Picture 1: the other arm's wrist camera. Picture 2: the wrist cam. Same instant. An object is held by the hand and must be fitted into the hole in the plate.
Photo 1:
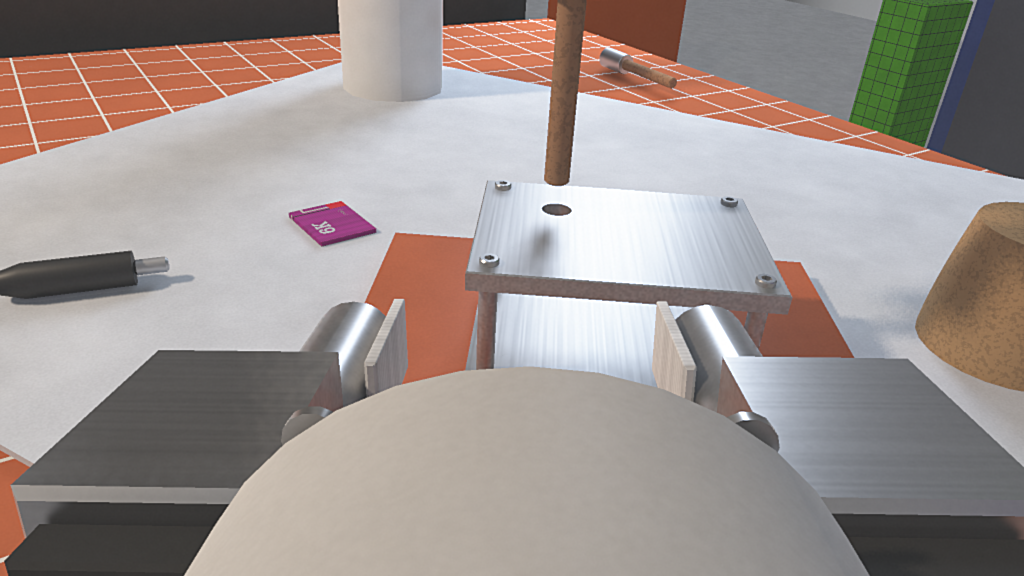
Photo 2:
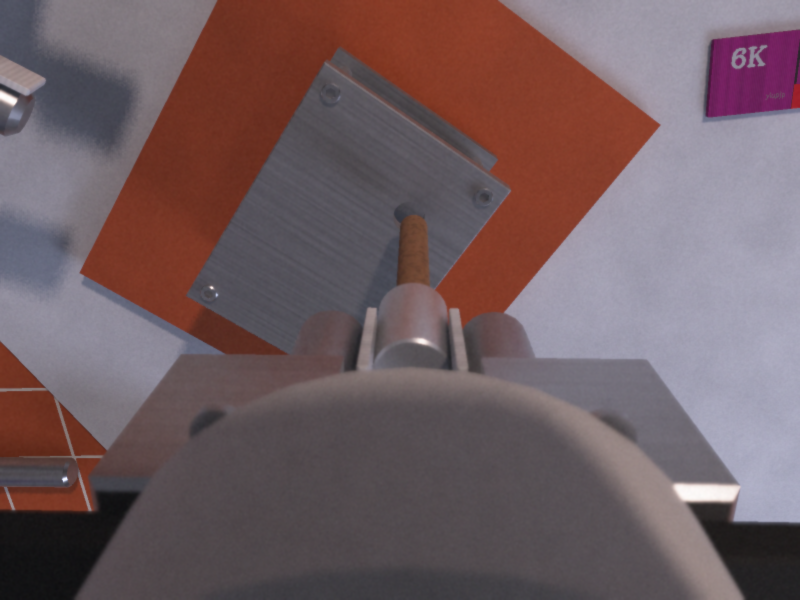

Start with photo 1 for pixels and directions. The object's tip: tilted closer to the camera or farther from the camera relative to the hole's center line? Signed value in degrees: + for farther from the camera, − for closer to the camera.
0
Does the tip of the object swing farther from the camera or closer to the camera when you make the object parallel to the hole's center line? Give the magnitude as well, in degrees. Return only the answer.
0°
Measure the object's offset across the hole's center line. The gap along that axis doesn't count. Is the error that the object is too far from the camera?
Yes
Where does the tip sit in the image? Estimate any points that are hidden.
(556, 182)
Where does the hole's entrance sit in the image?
(556, 209)
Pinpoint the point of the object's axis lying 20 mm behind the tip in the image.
(562, 115)
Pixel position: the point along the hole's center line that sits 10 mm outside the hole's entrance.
(559, 177)
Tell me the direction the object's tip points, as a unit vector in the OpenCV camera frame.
[-0.05, 0.86, 0.51]
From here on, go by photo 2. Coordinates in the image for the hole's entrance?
(408, 217)
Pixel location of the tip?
(413, 227)
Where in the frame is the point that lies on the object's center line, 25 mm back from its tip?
(413, 262)
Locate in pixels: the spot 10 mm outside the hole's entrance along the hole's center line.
(408, 229)
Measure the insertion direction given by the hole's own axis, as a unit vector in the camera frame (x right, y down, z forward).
[0.02, -0.44, 0.90]
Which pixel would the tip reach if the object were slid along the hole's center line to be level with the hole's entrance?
(413, 217)
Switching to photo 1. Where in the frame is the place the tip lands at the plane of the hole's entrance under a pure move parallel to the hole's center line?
(554, 207)
